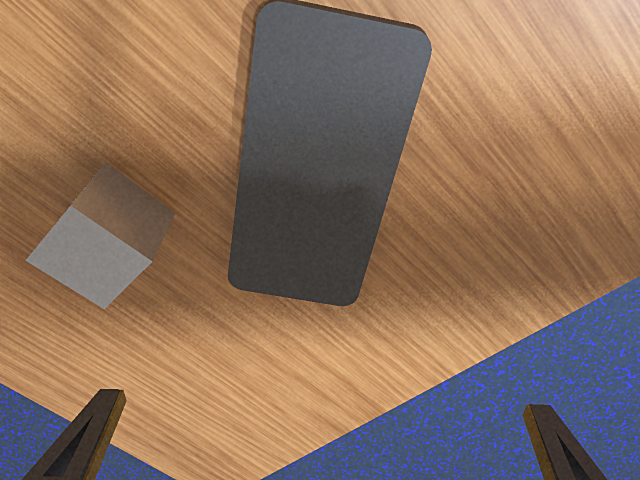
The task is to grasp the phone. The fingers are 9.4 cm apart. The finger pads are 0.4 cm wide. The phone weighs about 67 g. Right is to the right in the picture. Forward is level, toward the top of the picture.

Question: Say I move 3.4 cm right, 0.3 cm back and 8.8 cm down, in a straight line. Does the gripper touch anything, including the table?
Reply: No

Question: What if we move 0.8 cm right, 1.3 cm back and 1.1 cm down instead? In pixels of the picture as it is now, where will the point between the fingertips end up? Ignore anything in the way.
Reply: (354, 401)

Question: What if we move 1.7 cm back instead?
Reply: (323, 443)

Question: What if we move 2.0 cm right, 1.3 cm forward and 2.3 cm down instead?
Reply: (403, 298)

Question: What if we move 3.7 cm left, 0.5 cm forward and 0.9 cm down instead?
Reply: (172, 355)
